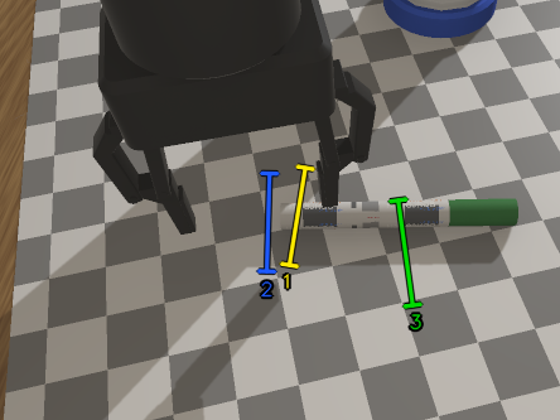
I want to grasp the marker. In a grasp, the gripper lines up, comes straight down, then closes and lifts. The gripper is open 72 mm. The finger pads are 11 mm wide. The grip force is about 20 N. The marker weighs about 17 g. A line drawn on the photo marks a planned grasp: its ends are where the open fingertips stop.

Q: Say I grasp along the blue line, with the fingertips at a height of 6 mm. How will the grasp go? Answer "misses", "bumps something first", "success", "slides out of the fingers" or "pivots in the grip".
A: misses
